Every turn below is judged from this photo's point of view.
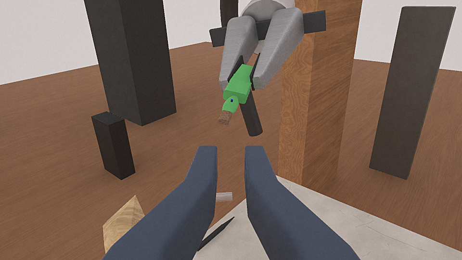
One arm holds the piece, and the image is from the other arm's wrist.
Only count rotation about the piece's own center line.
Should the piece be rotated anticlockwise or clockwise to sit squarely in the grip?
anticlockwise
